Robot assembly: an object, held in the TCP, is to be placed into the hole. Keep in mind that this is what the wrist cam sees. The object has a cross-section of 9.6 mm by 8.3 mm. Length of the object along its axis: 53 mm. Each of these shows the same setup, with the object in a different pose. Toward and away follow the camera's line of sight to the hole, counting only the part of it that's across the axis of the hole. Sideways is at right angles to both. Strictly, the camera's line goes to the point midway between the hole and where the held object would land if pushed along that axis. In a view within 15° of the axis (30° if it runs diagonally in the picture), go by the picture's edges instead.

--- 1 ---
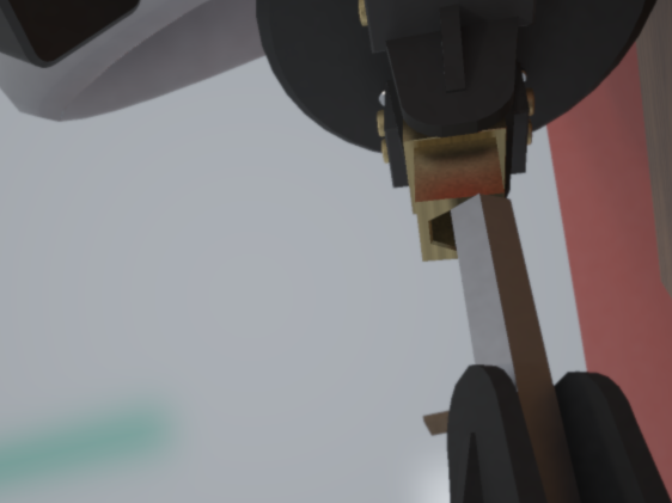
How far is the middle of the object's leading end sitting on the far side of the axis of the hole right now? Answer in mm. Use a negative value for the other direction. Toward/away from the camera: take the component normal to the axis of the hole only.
-4.5
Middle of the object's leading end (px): [480, 212]
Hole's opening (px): [460, 229]

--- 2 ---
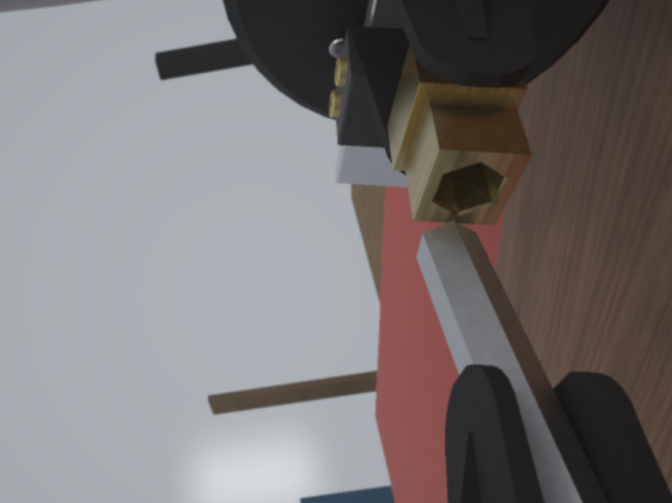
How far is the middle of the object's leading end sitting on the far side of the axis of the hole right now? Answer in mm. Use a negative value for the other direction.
9.4
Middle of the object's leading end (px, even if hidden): [444, 242]
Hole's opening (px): [469, 190]

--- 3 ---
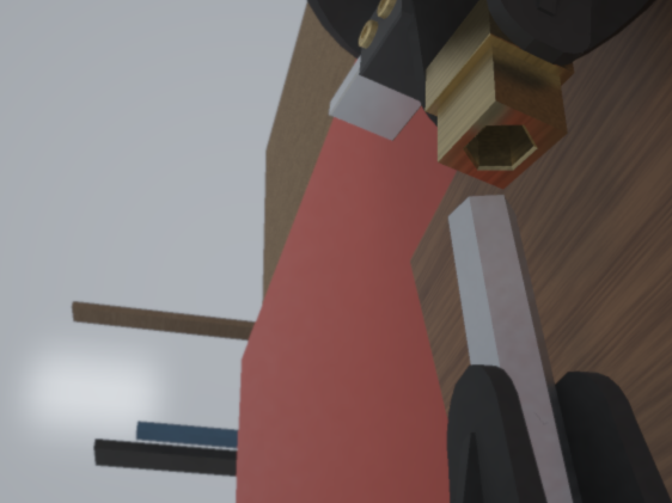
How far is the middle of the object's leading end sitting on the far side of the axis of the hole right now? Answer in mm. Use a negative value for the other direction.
2.0
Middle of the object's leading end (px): [481, 212]
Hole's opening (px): [499, 148]

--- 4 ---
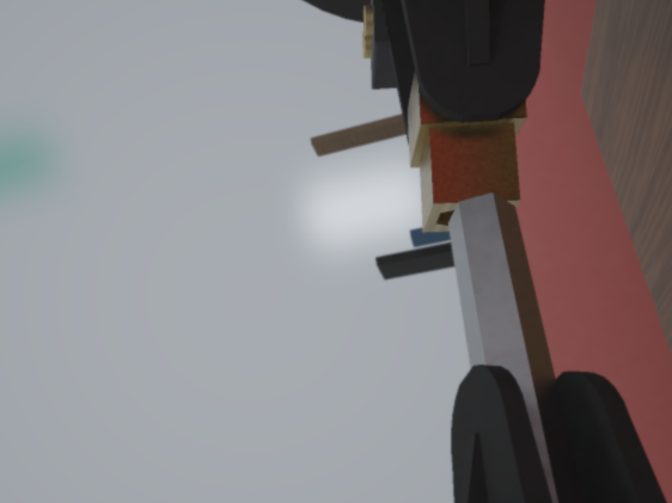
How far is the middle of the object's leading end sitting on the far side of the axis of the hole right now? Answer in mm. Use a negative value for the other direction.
-7.0
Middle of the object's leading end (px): [480, 212]
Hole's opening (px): [467, 217]

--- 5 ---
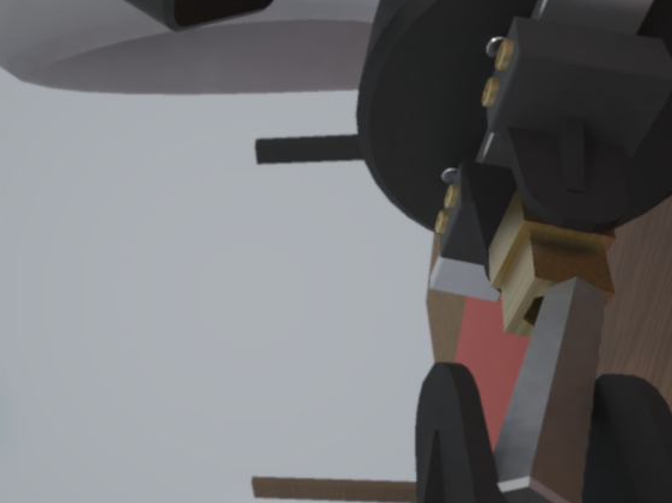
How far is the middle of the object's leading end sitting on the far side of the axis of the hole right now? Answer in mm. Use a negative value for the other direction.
-5.6
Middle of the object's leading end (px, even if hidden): [575, 303]
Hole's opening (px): [556, 313]

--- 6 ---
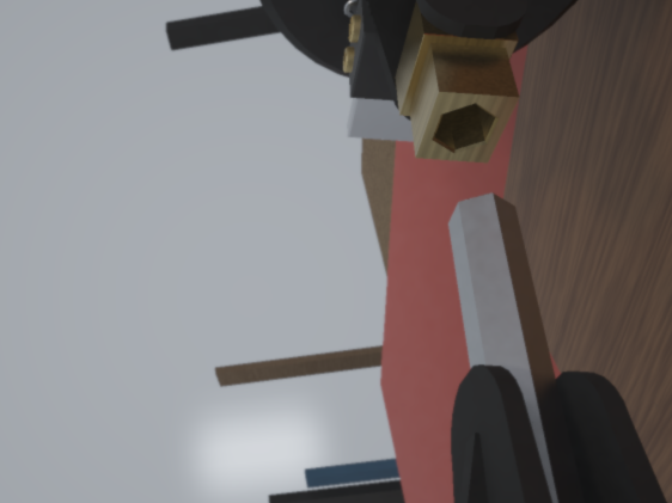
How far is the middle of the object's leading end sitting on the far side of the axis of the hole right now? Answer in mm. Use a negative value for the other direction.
0.0
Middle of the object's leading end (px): [480, 212]
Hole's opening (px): [464, 129]

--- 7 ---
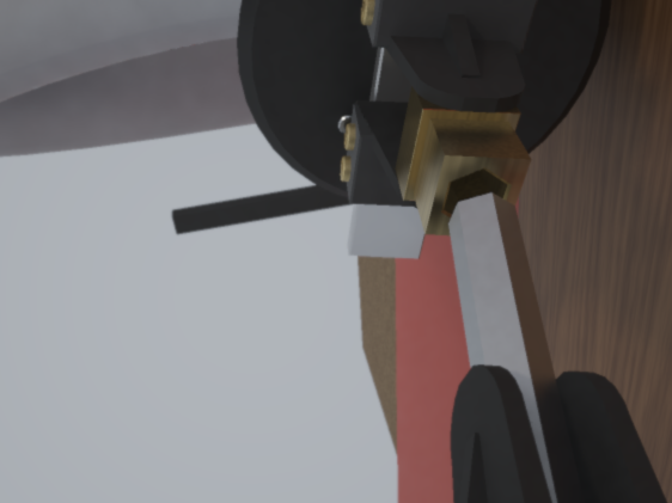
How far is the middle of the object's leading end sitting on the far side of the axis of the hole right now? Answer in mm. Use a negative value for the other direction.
0.1
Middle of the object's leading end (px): [480, 212]
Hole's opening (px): [475, 198]

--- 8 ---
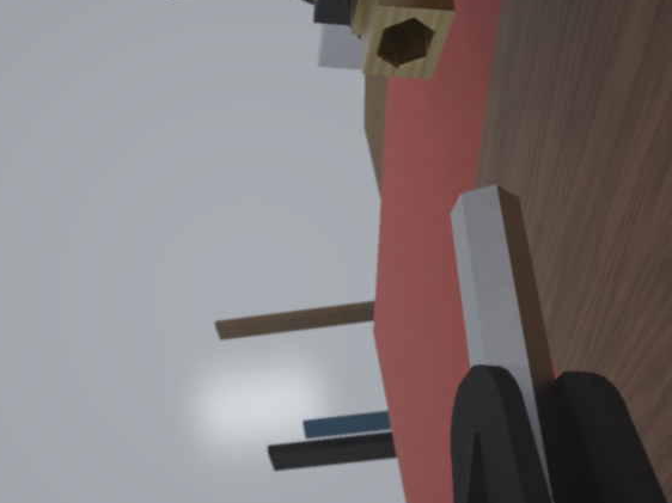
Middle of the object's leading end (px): [483, 202]
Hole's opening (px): [406, 44]
